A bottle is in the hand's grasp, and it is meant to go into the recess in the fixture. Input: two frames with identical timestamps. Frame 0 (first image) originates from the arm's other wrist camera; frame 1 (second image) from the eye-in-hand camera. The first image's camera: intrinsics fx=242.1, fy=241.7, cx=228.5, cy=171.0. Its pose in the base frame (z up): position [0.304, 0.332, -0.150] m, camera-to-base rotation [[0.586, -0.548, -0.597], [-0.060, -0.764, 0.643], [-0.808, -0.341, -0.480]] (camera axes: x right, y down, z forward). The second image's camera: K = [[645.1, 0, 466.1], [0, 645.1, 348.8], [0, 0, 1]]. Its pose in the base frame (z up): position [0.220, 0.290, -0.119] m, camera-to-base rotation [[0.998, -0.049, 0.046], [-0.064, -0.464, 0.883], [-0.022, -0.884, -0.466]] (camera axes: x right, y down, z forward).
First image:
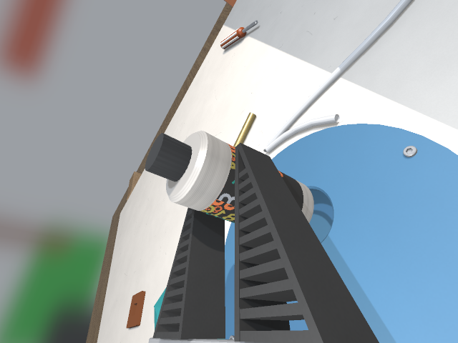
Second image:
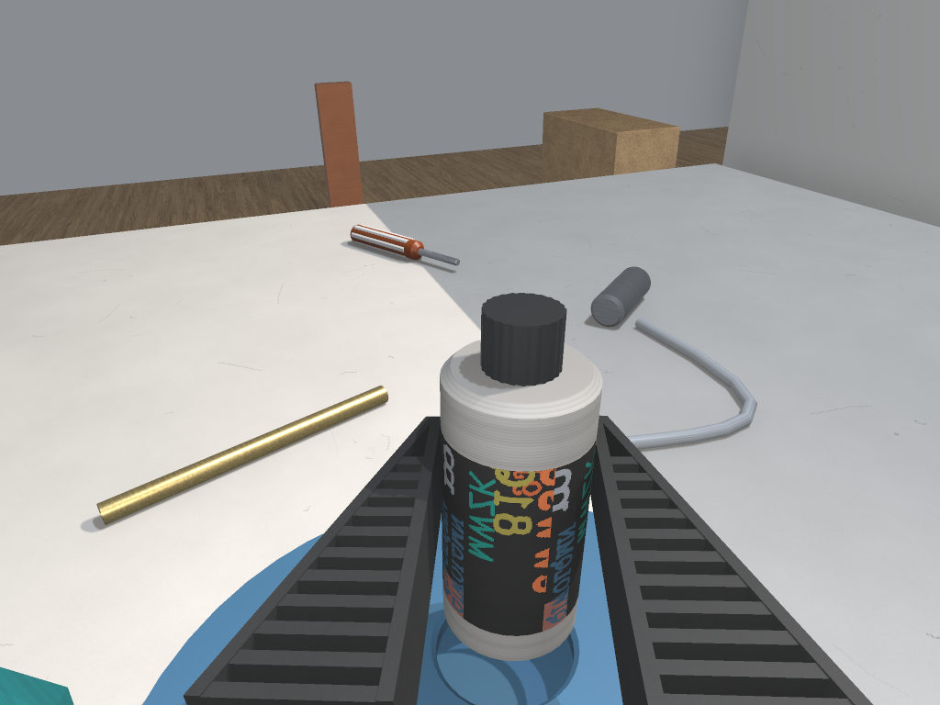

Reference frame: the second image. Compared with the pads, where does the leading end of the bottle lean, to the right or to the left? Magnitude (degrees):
3 deg left

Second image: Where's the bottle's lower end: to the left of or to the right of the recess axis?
right

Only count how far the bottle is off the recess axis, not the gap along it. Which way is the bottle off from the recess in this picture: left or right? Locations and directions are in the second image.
right

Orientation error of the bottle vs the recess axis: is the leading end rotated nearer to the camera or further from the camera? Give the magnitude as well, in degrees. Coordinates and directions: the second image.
1 deg nearer

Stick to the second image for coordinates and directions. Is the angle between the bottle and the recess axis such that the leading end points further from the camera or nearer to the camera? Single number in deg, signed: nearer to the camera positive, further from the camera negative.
1

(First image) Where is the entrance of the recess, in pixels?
[304, 216]

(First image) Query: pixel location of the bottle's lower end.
[291, 210]

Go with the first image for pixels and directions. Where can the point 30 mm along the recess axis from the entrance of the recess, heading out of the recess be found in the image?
[265, 201]

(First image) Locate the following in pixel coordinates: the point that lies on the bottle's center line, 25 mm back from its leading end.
[256, 195]

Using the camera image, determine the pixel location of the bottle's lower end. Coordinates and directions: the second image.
[509, 608]

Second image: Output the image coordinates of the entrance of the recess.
[504, 642]

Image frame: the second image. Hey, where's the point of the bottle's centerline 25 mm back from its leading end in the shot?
[513, 528]

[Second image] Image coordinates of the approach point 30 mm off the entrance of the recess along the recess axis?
[505, 553]

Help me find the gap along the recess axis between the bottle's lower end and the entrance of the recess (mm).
12.1

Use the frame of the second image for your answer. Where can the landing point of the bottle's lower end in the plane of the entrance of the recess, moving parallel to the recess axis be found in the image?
[508, 642]

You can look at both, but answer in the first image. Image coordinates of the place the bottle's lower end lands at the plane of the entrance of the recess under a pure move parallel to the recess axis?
[305, 216]

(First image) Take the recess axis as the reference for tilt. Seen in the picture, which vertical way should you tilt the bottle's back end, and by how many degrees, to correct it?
Down, 2°
